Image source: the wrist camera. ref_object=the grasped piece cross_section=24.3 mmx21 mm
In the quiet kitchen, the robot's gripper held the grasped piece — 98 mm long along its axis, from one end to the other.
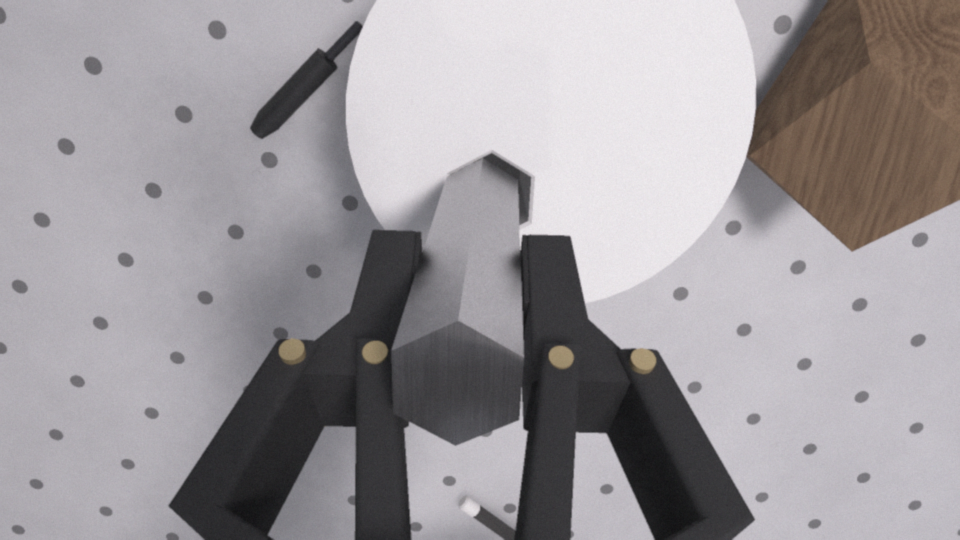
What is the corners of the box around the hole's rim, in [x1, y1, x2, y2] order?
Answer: [449, 156, 531, 239]

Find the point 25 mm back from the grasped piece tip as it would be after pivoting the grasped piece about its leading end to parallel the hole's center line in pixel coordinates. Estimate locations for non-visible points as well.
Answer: [481, 227]

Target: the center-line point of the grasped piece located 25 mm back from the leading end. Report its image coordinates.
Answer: [477, 227]

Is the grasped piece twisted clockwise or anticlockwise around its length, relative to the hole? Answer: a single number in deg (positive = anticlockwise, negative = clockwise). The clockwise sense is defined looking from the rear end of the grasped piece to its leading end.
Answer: 0

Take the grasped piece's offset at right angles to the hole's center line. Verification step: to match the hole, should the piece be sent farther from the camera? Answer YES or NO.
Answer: YES

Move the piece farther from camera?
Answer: Yes

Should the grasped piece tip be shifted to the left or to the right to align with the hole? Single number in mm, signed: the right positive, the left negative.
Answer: 2.5

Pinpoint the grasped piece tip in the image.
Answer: [481, 197]

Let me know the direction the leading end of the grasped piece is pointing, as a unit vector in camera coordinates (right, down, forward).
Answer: [0.04, -0.41, 0.91]

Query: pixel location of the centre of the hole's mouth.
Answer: [489, 199]

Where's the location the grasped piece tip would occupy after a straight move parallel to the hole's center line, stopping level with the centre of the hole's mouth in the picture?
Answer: [481, 197]

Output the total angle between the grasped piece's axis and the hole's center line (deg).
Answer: 3°
